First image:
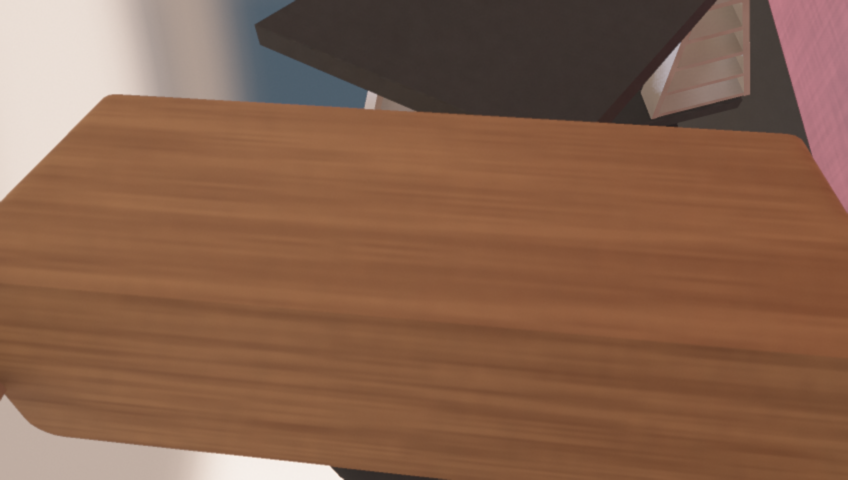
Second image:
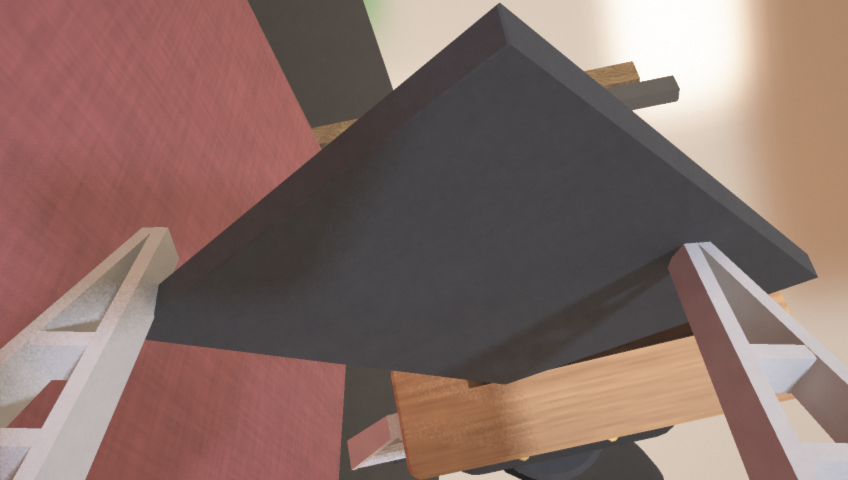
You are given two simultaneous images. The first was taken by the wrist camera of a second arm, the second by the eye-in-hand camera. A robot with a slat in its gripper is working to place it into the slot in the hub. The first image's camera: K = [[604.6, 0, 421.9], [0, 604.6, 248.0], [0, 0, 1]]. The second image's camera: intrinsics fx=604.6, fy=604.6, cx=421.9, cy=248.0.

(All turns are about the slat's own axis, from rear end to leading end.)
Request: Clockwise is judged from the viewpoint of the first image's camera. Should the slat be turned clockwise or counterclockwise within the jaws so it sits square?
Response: Counterclockwise
